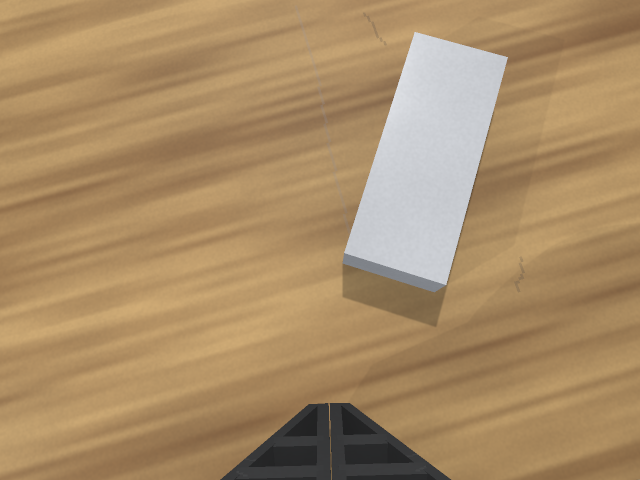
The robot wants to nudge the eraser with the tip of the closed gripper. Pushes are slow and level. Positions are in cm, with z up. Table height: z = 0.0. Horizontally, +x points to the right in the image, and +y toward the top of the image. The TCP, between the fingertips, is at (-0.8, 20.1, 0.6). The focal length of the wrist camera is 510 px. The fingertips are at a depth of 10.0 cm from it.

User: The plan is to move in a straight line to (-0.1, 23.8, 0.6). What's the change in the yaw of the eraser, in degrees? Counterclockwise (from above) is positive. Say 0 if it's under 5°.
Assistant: -6
